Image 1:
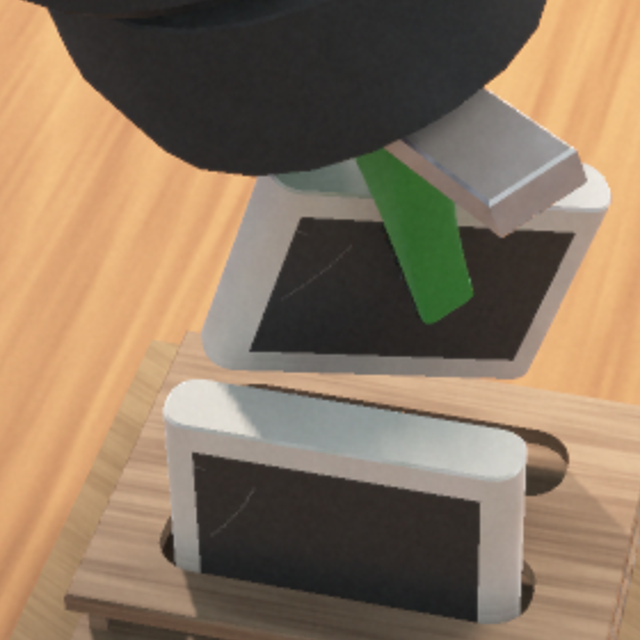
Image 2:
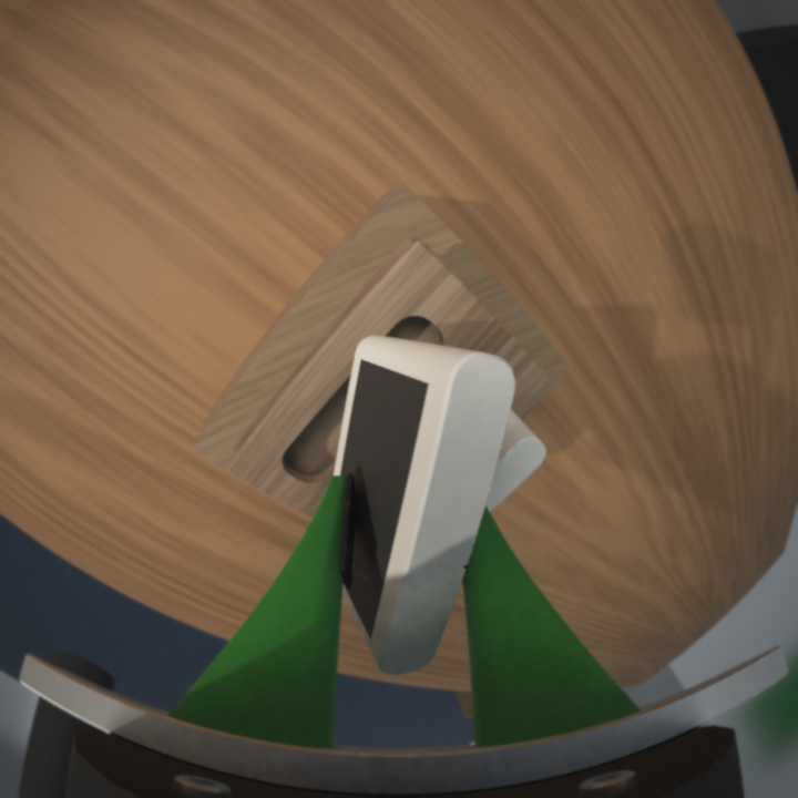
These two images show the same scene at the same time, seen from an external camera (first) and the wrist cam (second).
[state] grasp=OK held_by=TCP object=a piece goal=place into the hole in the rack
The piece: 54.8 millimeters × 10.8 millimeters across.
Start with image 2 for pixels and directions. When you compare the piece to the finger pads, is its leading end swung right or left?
Left
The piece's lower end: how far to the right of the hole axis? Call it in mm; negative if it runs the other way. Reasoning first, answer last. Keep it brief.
Leading end at (359, 455), hole at (358, 406)
Gap along the axis ≈ 19.2 mm
Pushed straight in, it lands at (351, 415)
Its miss has a component of 8.7 px left
Scale that way ≈ 3.71 px/mm
Offset = 8.7 / 3.71 = 2.3 mm
=> -2.3
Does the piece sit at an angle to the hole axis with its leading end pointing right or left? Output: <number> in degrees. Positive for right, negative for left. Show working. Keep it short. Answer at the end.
Leading end at (359, 455)
30 mm back along its center line: (414, 517)
If it were straight, that would be at (380, 555)
The difference has a component of 41.9 px right
At about 6.12 px/mm, that's 41.9 / 6.12 = 6.8 mm
Its rear end leans asin(6.8 / 30) = 13° that way, so its leading end points left
=> -13
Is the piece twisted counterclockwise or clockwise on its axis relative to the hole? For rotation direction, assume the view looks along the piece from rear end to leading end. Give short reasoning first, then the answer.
Across its leading end, its midline runs from (341, 554) to (381, 338)
Matched to the hole, that would run from (295, 545) to (427, 360)
So it's rolled about 27° counterclockwise
=> Counterclockwise
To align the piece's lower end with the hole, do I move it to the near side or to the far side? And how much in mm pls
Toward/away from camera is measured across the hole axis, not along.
Near side, 2.3 mm
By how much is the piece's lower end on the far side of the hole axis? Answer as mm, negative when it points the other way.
2.3
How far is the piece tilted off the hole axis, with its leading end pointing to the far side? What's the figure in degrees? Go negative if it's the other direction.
11
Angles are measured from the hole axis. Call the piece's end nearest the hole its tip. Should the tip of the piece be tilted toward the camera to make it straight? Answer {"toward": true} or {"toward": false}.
{"toward": true}
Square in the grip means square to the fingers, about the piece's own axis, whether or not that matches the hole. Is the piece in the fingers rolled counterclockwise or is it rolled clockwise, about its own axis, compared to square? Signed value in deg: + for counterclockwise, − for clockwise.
-13
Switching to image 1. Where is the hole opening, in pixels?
(389, 438)
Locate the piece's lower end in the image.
(368, 350)
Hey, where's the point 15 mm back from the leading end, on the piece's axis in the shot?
(395, 287)
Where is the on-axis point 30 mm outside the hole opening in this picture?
(388, 301)
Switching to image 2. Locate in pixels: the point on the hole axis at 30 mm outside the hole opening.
(374, 474)
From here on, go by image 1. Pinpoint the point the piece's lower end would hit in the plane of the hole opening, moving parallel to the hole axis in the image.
(369, 436)
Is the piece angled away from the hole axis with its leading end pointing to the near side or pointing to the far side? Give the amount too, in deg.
Far side, 4°
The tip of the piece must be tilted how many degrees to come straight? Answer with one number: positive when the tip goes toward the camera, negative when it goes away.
+4°
